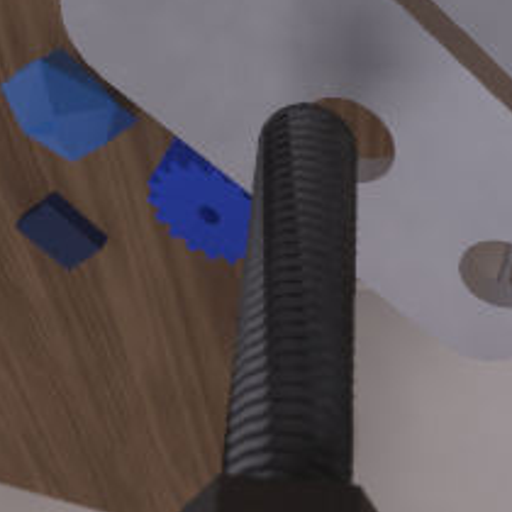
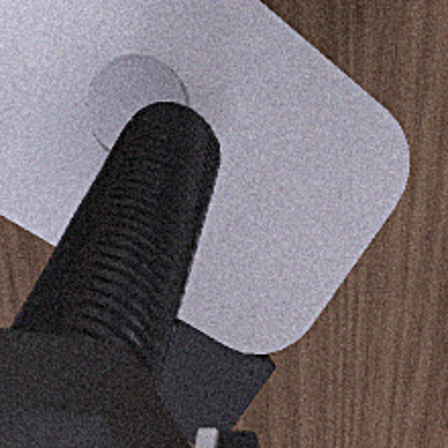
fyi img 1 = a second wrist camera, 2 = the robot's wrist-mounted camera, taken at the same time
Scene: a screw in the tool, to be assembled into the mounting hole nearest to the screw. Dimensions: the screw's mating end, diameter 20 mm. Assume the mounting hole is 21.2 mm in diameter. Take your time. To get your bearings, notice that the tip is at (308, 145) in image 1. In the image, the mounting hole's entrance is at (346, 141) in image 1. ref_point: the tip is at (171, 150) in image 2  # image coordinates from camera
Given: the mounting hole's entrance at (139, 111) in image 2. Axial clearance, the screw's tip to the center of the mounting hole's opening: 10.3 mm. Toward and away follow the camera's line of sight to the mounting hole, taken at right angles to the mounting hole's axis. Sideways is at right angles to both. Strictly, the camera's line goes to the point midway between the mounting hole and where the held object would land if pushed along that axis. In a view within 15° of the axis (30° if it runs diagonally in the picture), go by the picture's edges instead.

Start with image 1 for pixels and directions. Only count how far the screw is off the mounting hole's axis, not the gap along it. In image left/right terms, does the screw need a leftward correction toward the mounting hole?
No
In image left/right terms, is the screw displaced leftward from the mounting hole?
Yes
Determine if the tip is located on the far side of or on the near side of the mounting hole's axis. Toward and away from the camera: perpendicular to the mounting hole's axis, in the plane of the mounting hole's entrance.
near side
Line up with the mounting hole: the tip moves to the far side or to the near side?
far side
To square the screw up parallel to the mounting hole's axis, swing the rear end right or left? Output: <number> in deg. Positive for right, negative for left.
-13
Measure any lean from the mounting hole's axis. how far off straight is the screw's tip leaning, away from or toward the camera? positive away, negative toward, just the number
+14°
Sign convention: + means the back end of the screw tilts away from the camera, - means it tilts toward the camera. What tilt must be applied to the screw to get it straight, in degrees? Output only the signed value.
+14
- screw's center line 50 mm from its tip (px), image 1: (297, 313)
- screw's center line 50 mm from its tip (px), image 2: (126, 260)
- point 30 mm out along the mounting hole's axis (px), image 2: (160, 138)
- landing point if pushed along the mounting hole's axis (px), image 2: (164, 141)
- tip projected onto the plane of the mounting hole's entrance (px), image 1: (325, 113)
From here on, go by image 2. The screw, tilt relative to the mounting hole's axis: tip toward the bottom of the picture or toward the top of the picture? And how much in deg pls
up, 8°
